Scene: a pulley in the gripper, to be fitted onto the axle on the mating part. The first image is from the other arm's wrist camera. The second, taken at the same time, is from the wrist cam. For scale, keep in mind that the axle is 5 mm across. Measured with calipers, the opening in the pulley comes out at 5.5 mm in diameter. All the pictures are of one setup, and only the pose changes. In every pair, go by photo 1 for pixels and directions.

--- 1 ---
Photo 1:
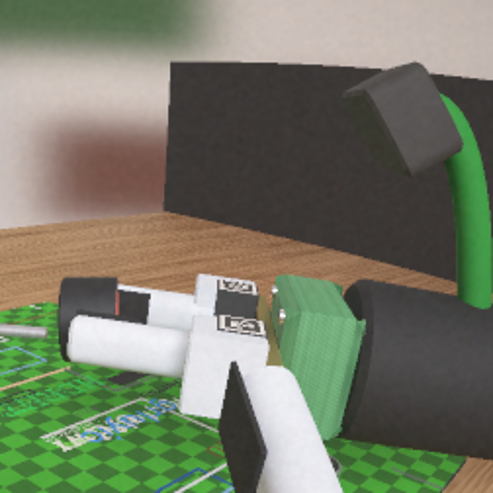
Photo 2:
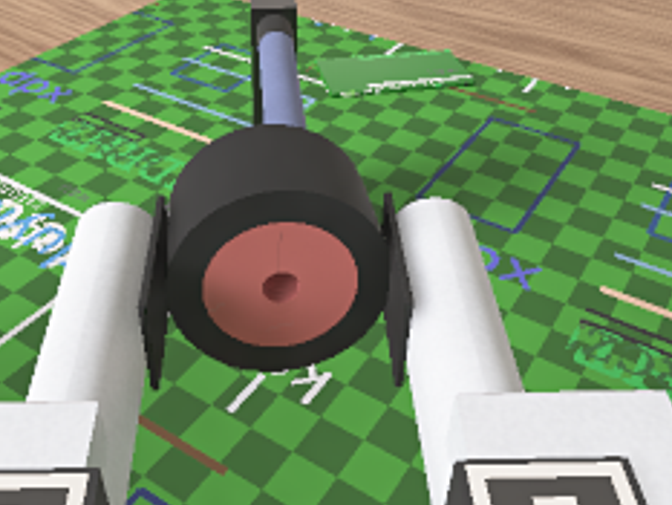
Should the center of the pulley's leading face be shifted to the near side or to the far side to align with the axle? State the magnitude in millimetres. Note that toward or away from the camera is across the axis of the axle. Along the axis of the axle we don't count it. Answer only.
7.8 mm to the far side

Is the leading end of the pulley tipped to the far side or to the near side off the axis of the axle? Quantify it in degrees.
2° to the near side

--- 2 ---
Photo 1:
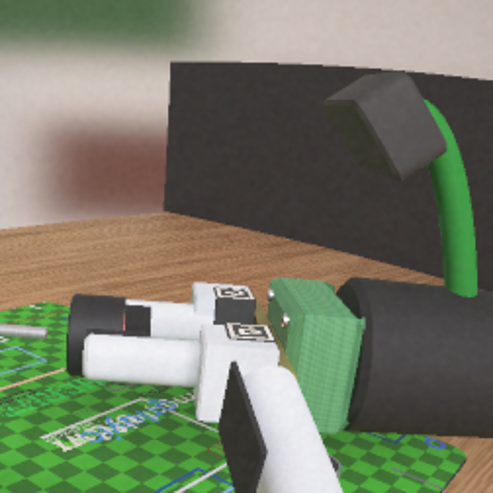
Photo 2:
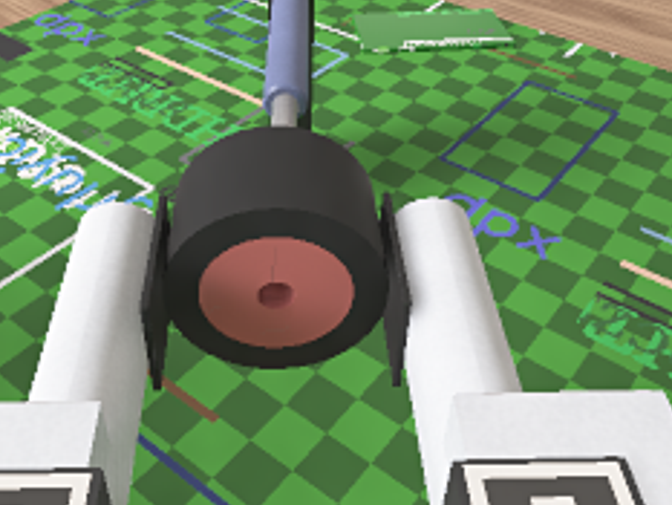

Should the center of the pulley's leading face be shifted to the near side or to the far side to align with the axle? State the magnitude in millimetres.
1.0 mm to the far side

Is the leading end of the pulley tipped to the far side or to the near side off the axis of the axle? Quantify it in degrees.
2° to the near side

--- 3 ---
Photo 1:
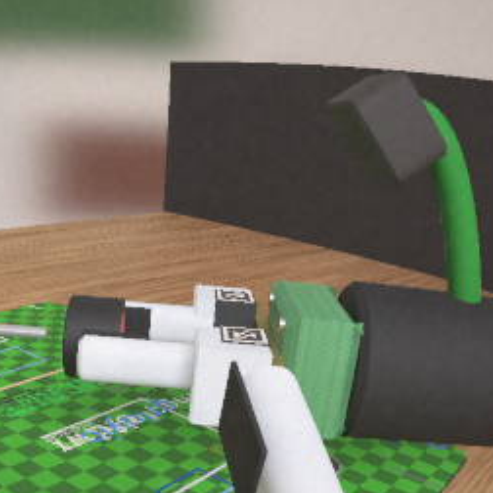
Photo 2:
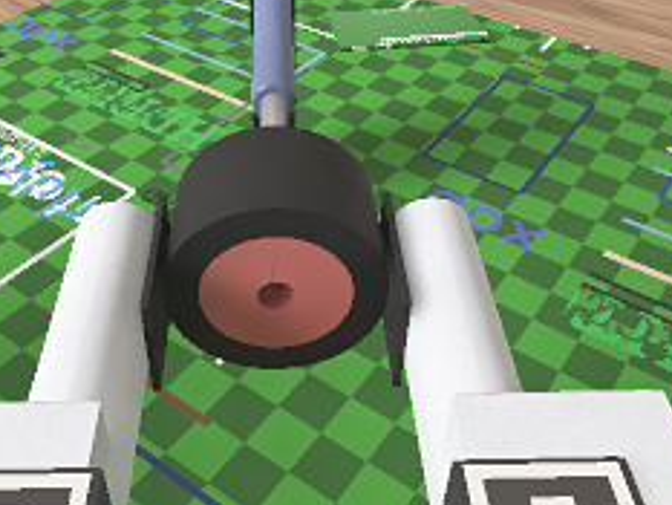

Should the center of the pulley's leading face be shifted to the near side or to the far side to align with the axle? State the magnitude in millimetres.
0.0 mm

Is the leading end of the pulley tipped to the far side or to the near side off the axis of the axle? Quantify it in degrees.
0°

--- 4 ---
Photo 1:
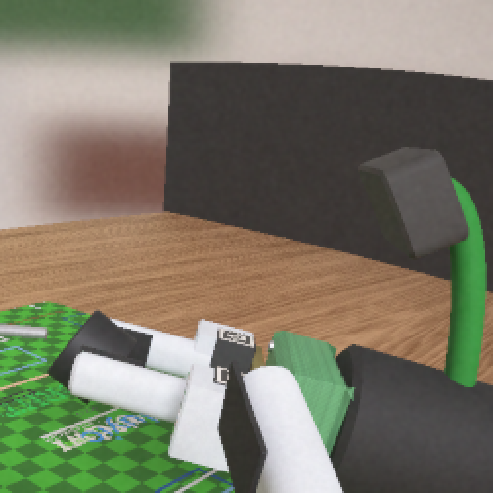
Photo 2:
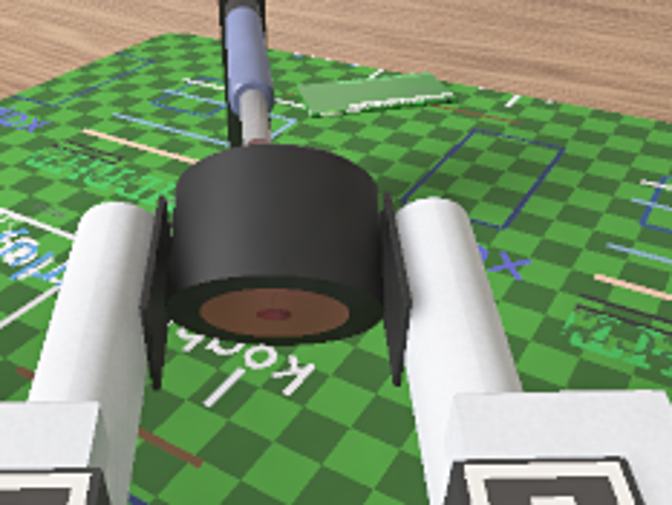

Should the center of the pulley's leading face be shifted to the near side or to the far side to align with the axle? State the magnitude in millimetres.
3.2 mm to the near side

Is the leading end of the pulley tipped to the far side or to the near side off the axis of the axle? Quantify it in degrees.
6° to the near side

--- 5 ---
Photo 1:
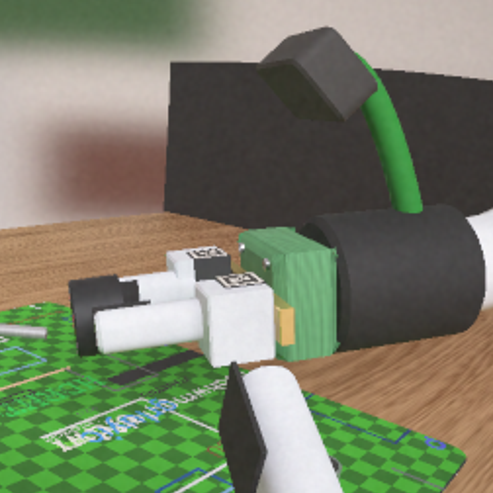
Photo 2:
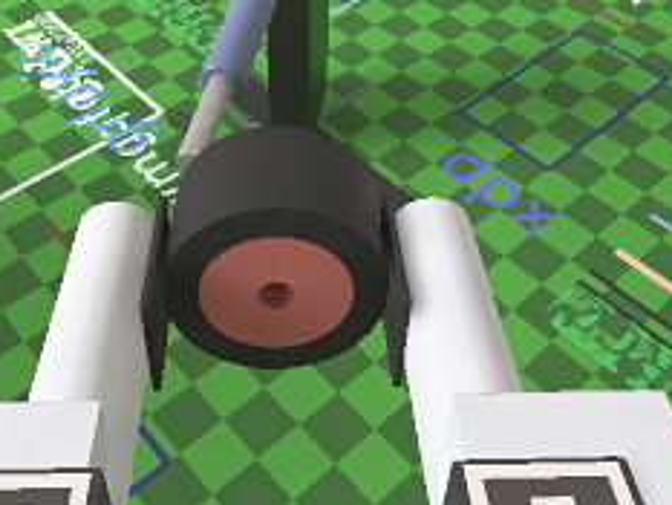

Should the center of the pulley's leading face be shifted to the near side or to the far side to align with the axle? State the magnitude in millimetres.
15.9 mm to the near side

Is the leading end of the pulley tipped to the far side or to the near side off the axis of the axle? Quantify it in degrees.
9° to the near side

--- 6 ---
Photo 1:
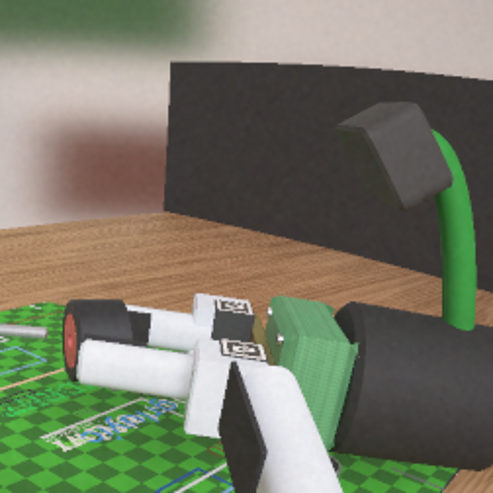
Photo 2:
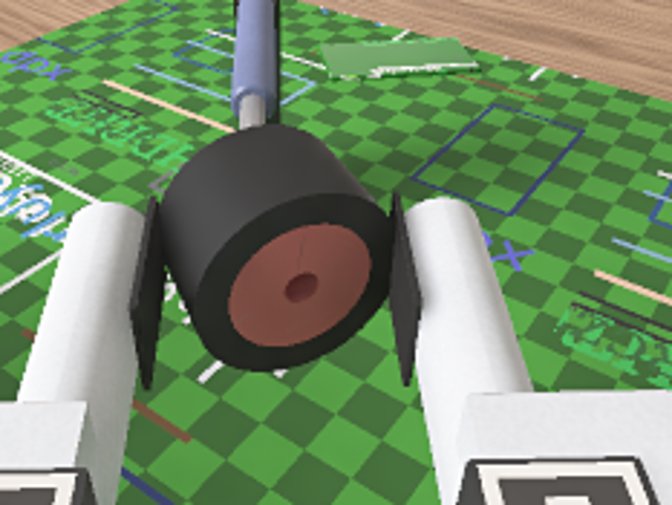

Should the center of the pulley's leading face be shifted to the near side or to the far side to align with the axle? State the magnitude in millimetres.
0.9 mm to the near side

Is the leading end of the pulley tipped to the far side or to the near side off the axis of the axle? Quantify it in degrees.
21° to the near side
